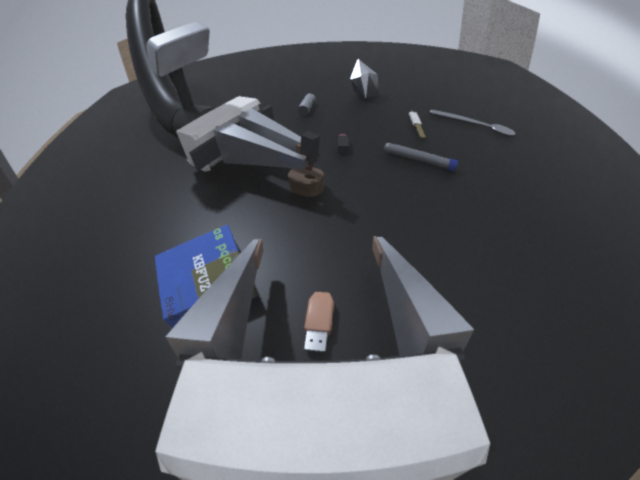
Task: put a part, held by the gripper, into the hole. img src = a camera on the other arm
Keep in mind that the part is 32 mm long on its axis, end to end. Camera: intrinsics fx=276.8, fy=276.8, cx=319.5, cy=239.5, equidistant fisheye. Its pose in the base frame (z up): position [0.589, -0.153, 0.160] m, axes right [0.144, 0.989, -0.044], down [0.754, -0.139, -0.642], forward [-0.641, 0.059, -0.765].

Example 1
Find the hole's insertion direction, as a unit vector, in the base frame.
[0.00, 0.00, -1.00]

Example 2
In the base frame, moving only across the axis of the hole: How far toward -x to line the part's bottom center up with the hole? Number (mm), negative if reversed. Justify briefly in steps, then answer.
Move to the right ≈ 1.3 mm, along [0.06, 1.00, 0.00]
Move further from the camera ≈ 1.8 mm, along [-1.00, 0.06, 0.00]
x: 1.3 × 0.06 + 1.8 × -1.0 = -1.7 mm
So: +1.7

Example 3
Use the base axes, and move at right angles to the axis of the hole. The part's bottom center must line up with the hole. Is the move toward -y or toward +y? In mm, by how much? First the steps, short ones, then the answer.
Move to the right ≈ 1.3 mm, along [0.06, 1.00, 0.00]
Move further from the camera ≈ 1.8 mm, along [-1.00, 0.06, 0.00]
y: 1.3 × 1.0 + 1.8 × 0.06 = 1.4 mm
So: +y, 1.4 mm

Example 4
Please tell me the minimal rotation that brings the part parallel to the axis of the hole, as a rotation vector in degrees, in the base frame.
[8, -1, 0]

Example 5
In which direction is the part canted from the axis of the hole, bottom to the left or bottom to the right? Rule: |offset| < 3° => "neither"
Left

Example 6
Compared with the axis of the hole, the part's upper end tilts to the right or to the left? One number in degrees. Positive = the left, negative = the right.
-8

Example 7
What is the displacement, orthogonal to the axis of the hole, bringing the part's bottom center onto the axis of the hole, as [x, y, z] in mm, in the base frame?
[-1.7, 1.4, 0.0]

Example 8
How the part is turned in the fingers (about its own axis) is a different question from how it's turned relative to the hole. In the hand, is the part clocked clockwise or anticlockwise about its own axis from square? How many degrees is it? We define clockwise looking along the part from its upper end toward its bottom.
Unclear from this view: somewhere between 15° clockwise and 23° anticlockwise. A closer look or another angle would help.

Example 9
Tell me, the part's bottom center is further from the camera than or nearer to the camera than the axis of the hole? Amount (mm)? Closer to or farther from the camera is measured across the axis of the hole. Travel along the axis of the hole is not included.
Nearer, 1.8 mm

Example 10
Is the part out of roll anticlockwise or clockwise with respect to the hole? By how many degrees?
Can't tell exactly from this view: somewhere between 20° clockwise and 17° anticlockwise. A closer look or another angle would help.
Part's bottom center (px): (307, 168)
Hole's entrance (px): (309, 176)
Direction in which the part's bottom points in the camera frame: [-0.10, 0.64, 0.76]
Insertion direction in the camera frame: [0.04, 0.64, 0.77]
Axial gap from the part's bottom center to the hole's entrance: 10.3 mm
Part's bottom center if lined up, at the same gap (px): (309, 167)
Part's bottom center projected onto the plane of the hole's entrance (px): (308, 178)
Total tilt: 8°
